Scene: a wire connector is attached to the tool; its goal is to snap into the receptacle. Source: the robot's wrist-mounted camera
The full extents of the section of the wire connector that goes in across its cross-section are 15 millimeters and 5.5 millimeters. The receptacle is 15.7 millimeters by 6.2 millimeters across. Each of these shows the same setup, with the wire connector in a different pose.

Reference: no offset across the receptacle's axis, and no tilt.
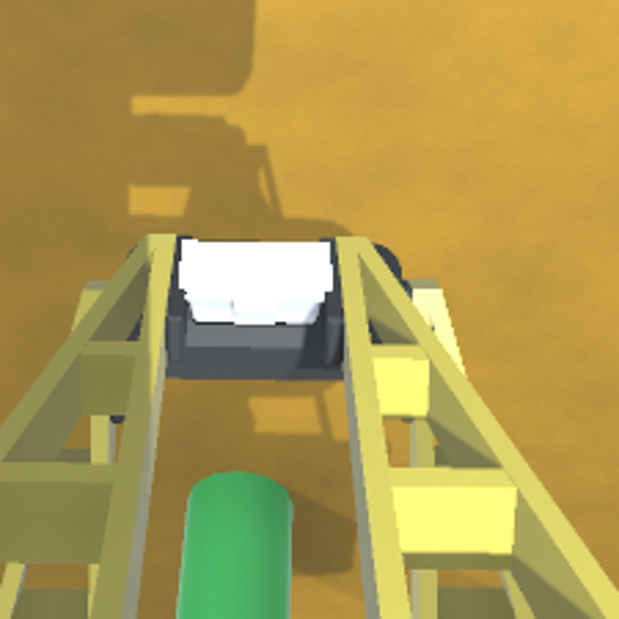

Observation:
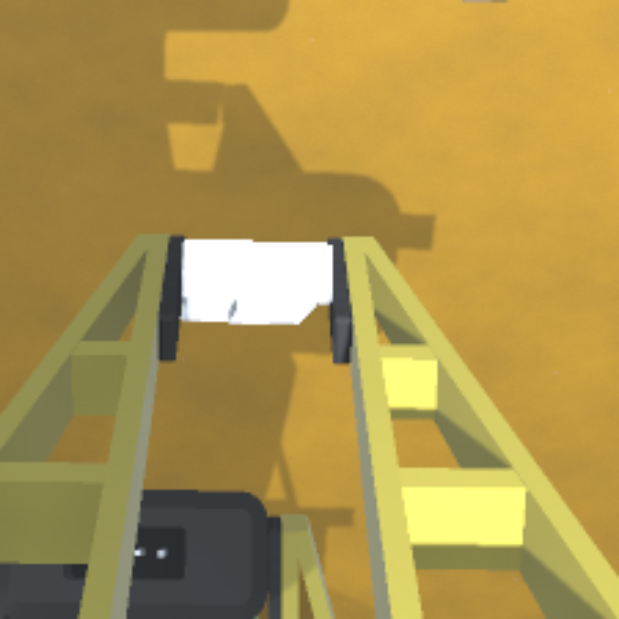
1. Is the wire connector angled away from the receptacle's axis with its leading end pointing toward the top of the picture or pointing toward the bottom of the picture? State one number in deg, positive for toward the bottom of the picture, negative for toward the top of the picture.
0

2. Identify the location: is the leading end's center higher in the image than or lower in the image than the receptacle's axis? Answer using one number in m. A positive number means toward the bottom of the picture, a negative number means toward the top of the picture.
-0.028

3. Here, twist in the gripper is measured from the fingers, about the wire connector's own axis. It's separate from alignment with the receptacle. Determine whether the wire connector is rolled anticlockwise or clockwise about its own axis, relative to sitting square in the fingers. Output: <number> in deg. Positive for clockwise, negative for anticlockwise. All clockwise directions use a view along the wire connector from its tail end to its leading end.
0

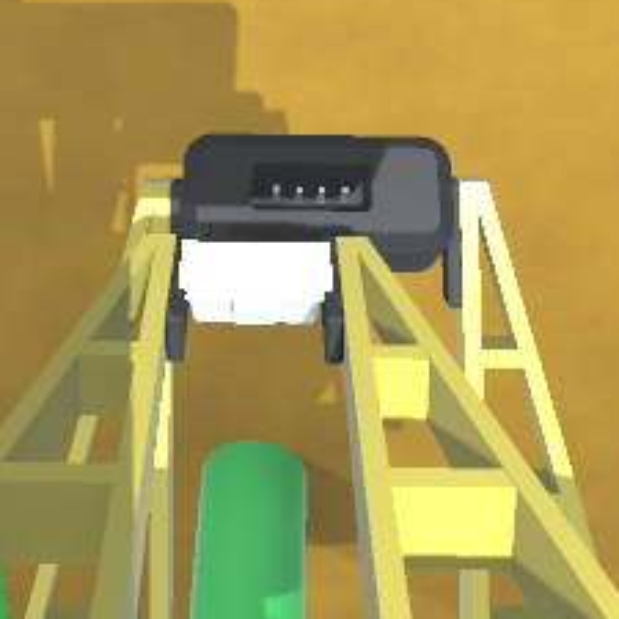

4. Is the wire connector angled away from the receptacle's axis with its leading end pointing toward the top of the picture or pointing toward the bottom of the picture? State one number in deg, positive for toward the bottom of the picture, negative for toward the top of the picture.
0

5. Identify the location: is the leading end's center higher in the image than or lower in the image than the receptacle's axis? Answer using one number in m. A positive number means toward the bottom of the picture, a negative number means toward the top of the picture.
0.014

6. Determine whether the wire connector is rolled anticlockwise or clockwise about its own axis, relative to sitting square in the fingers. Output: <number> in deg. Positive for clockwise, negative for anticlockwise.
0

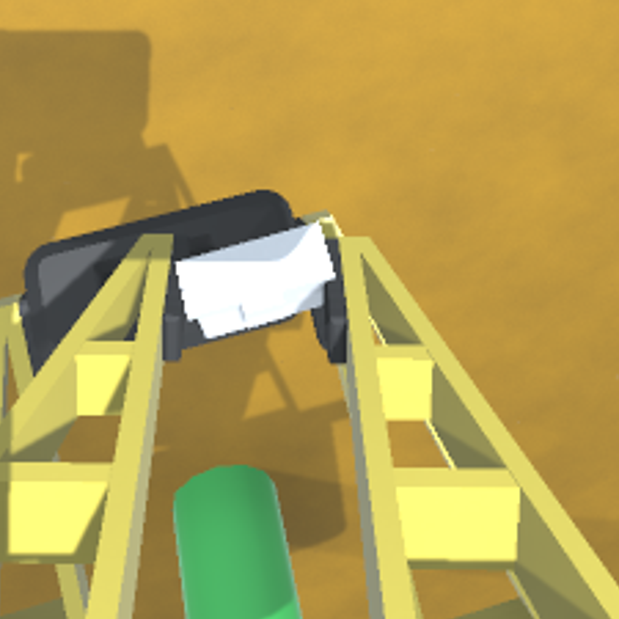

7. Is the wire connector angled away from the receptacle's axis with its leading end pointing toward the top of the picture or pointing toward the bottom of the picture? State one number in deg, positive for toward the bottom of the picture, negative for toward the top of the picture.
1

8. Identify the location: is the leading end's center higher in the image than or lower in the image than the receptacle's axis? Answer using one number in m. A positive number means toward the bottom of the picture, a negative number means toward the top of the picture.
0.004

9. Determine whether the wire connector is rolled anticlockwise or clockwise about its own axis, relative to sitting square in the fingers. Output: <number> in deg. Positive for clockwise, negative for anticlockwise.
-16

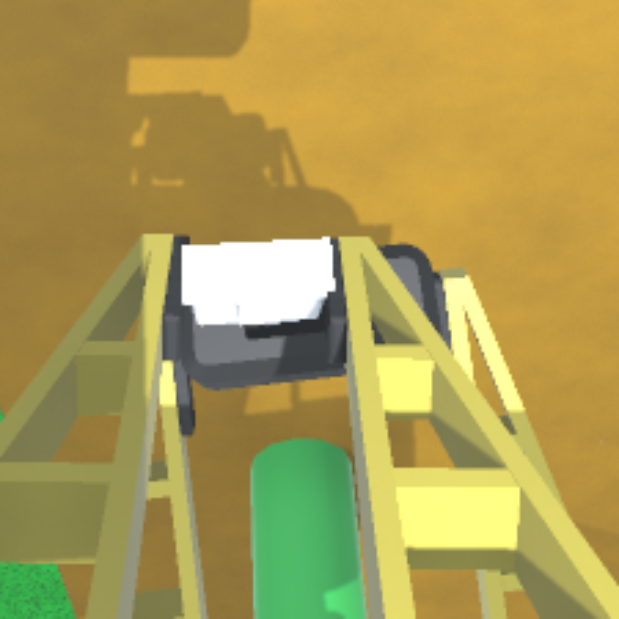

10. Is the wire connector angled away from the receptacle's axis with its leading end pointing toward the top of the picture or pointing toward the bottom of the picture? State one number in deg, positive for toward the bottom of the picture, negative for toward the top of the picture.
2

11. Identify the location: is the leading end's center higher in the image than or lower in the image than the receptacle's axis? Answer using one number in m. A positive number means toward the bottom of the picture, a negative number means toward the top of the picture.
0.000

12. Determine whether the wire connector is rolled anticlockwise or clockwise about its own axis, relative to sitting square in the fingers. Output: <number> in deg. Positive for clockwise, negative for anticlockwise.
-4

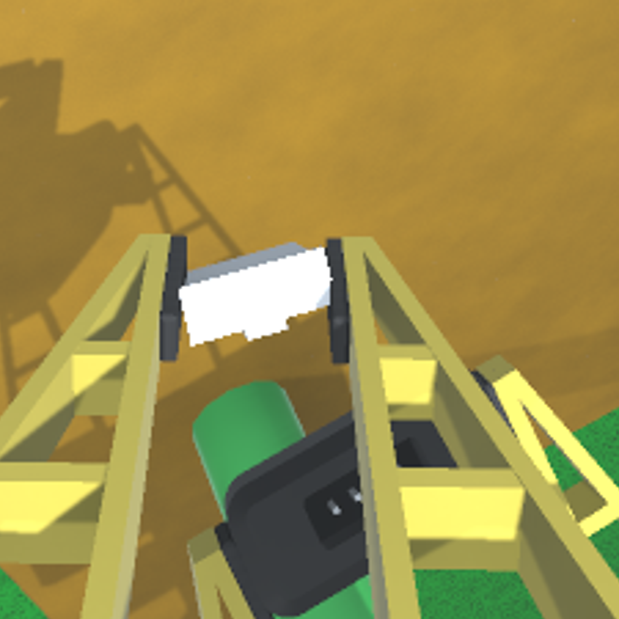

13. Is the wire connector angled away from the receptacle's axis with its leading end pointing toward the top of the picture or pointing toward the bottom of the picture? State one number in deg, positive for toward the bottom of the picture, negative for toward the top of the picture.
-8

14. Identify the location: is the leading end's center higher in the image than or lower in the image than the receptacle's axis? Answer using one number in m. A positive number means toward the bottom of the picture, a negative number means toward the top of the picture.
-0.024

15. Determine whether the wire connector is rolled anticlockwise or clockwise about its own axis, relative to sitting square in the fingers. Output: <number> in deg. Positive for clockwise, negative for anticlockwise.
-16

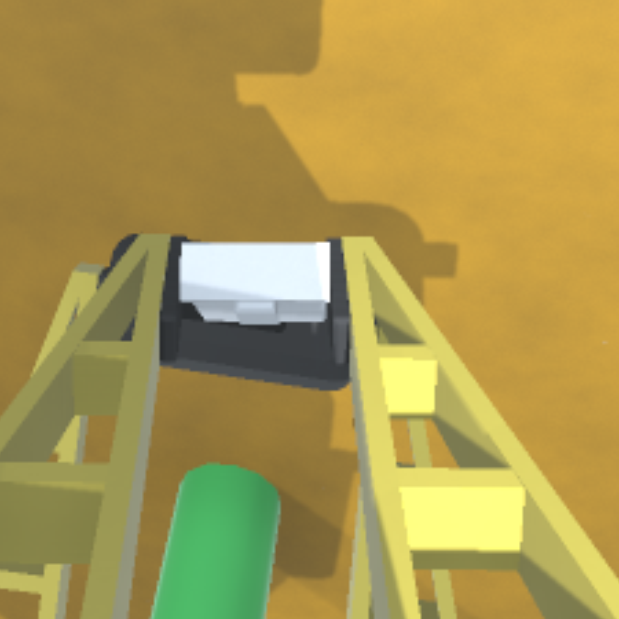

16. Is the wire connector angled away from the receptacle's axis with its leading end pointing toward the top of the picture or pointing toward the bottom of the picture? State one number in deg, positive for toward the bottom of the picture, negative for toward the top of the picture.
-1

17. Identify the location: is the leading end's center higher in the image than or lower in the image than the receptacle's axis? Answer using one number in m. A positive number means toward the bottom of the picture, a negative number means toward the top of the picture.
0.001

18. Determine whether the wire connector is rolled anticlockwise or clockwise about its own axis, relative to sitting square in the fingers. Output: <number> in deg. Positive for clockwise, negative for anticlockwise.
0
